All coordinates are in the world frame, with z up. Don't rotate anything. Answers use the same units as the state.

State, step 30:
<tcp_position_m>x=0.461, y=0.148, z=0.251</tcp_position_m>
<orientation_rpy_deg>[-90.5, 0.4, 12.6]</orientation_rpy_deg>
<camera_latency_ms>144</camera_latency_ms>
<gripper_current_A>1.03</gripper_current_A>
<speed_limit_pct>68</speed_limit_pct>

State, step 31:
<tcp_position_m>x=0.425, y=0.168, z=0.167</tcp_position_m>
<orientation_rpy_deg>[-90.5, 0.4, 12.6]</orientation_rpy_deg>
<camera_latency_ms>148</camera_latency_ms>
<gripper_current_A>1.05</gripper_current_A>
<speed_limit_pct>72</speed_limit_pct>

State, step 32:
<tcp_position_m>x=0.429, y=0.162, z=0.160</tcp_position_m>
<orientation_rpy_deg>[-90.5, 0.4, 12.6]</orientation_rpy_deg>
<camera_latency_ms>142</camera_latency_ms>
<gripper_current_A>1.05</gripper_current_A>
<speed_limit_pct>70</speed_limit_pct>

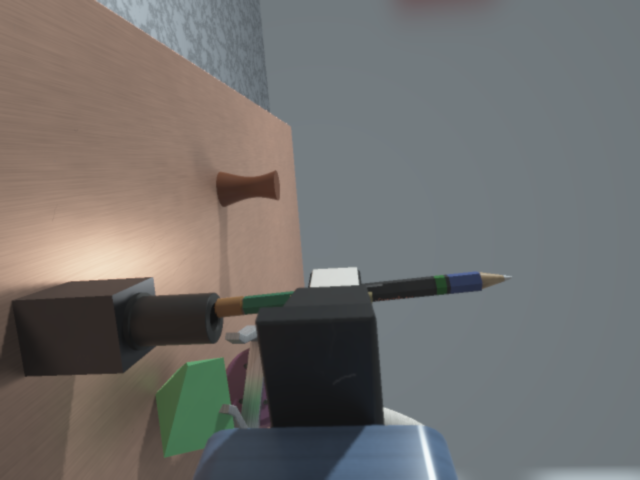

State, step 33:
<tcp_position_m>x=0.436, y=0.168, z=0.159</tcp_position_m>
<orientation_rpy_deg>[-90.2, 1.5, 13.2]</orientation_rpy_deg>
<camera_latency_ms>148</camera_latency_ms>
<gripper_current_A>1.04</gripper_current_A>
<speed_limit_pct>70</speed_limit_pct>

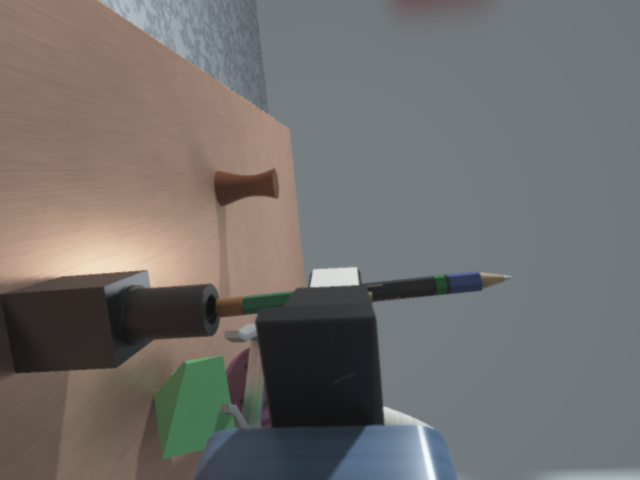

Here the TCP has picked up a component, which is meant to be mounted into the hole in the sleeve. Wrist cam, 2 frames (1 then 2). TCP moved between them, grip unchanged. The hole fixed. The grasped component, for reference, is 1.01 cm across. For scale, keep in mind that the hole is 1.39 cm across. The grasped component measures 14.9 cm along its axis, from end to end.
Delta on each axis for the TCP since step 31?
x=0.011, y=0.000, z=-0.008
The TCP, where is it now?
x=0.436, y=0.168, z=0.159
